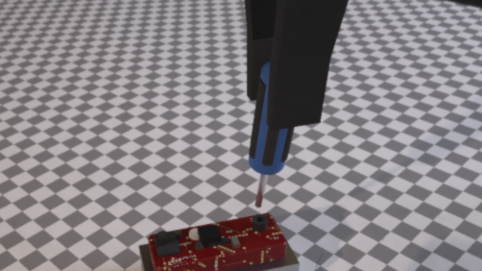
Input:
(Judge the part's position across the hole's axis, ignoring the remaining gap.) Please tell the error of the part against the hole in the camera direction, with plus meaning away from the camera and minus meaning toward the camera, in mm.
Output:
+3.3 mm
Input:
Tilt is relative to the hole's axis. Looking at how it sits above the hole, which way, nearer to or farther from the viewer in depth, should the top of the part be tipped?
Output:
Away from the viewer
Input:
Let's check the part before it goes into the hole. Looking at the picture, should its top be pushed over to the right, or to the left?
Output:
Left
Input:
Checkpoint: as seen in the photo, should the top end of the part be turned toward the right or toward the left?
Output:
left
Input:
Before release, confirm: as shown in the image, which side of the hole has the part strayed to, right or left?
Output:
Left
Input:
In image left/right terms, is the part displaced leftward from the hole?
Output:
Yes
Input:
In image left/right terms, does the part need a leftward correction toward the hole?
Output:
No
